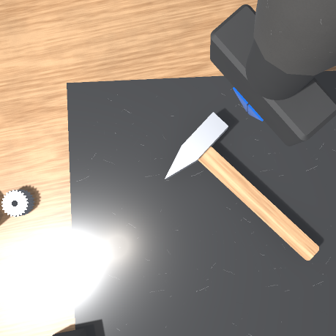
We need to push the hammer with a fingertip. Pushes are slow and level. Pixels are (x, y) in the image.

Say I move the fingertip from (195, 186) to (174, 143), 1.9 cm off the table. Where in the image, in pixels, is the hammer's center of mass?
(205, 150)

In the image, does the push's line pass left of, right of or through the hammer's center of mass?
Left of it

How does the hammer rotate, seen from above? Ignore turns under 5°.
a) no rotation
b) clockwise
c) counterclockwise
b
